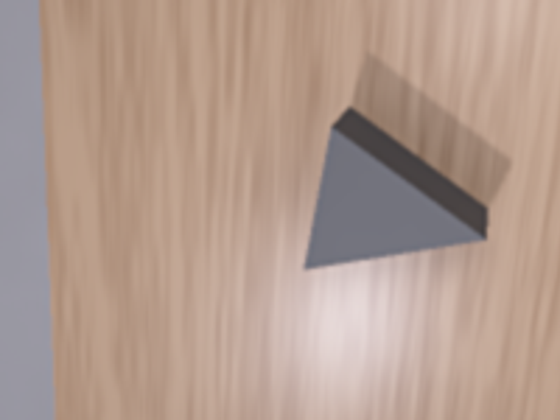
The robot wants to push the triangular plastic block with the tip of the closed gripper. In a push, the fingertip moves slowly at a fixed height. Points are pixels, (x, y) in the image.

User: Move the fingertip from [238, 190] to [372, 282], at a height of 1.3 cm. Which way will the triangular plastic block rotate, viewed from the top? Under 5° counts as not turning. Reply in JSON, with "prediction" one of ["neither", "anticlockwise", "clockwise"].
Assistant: {"prediction": "anticlockwise"}

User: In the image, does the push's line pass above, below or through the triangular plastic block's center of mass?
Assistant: Below it

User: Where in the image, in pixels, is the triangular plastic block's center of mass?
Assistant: [381, 198]

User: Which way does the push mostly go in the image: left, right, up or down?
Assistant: right
